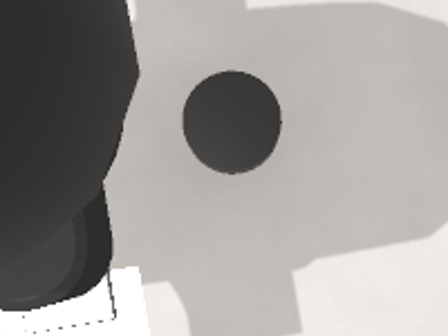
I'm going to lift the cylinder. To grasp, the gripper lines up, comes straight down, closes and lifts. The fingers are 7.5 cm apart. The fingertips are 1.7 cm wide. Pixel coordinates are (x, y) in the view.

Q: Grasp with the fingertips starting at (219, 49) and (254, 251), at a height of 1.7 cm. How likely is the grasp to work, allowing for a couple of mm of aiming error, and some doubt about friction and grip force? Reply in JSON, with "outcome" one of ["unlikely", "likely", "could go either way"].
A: {"outcome": "likely"}
